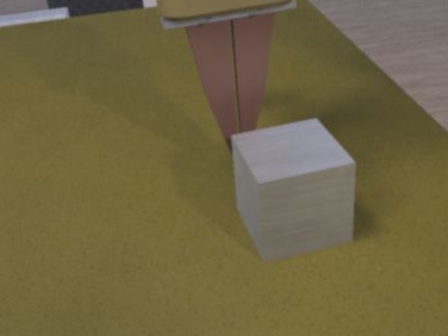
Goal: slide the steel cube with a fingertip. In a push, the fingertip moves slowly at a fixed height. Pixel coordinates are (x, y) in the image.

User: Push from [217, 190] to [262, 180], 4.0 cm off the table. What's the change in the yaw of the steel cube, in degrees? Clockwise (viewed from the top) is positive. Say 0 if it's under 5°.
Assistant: 0
